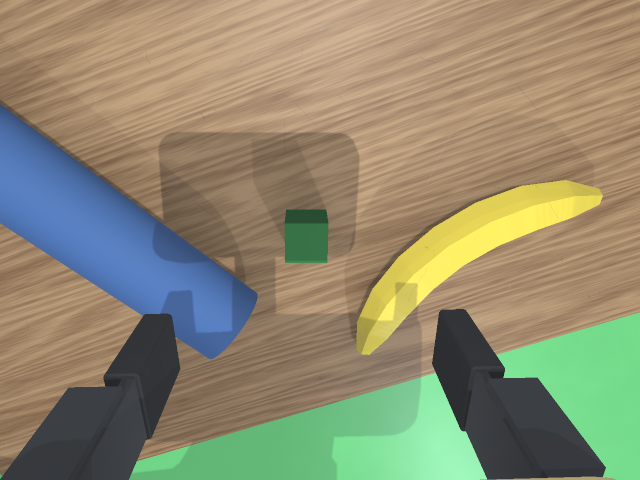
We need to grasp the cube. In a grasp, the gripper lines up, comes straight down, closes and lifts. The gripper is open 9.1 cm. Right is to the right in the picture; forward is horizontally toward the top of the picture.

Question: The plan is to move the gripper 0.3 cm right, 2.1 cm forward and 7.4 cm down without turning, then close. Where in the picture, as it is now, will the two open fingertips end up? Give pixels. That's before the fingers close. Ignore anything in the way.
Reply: [219, 215] and [401, 213]

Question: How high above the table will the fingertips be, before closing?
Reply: 1.1 cm

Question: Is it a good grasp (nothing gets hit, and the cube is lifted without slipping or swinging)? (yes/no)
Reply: yes

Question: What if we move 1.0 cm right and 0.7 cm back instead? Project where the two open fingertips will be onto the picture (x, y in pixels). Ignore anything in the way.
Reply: [208, 357] and [461, 352]

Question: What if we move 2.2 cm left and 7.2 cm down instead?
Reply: [175, 256] and [352, 254]

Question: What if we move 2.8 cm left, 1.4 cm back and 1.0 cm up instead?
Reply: [89, 396] and [357, 390]

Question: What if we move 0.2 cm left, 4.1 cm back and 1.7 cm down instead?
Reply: [195, 397] and [407, 392]

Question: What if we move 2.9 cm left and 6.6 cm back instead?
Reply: [126, 476] and [348, 470]

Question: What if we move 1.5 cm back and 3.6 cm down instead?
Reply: [204, 319] and [407, 316]

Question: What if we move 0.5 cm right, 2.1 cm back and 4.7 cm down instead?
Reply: [222, 317] and [412, 314]
